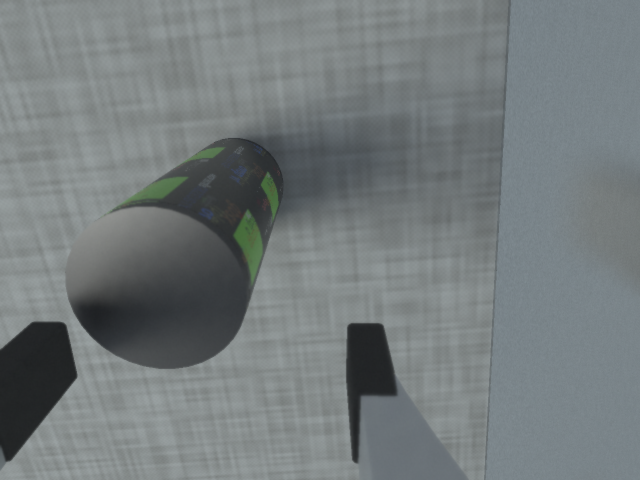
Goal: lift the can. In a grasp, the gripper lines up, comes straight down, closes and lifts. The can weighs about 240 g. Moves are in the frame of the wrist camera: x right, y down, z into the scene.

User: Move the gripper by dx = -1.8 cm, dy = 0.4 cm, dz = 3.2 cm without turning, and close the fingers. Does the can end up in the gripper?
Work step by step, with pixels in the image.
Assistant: Open fingertips: [70, 339] and [289, 340]
Their height above the table: 11.6 cm
Way in: clear.
The fingers overlap it by 1.8 cm from their tips.
They meet a corner or a slope.
That's too steep for friction to hold.
Answer: No.

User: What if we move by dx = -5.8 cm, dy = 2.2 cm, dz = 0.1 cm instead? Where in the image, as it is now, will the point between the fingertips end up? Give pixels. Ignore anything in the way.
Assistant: [8, 427]

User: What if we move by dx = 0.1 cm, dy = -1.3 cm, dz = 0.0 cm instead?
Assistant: [214, 304]
